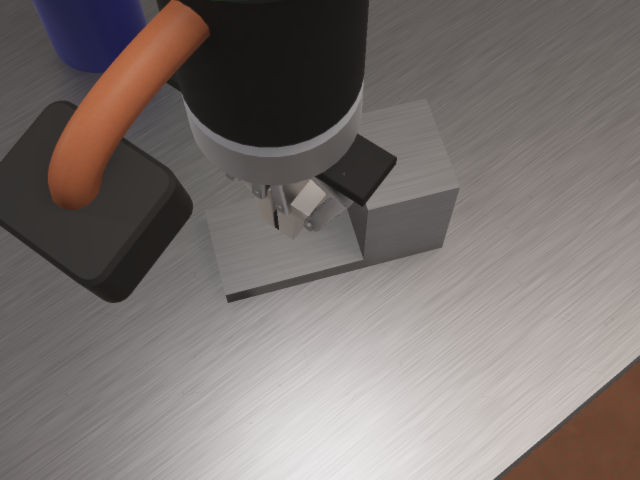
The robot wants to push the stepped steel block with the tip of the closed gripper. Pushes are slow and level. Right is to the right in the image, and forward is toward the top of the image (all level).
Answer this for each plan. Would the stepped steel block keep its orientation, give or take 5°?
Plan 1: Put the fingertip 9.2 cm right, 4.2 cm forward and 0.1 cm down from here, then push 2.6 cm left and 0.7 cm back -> Yes.
